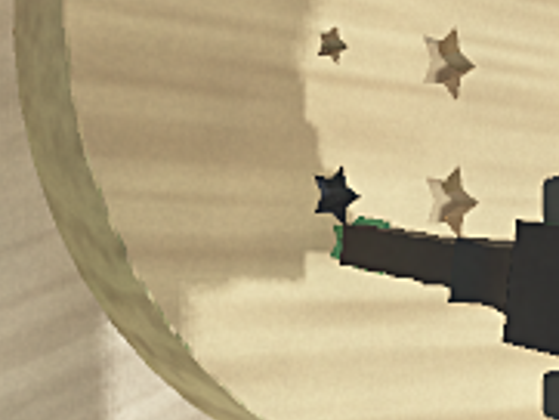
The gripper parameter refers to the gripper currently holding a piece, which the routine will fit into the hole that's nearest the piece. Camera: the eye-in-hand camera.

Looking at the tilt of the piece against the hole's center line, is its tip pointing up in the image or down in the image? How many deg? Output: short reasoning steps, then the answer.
Tip at (348, 241)
30 mm back along its center line: (477, 267)
If it were straight, that would be at (483, 230)
The difference has a component of 35.4 px down in the image
At about 7.3 px/mm, that's 35.4 / 7.3 = 4.8 mm
Its rear end leans asin(4.8 / 30) = 9° that way, so its tip points up in the image
Answer: Up, 9°

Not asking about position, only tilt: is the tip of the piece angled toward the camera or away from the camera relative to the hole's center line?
Away
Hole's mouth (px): (335, 195)
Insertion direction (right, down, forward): [-0.69, 0.00, 0.72]
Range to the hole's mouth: 20.1 cm
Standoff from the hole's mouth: 2.8 mm
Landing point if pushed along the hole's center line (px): (337, 242)
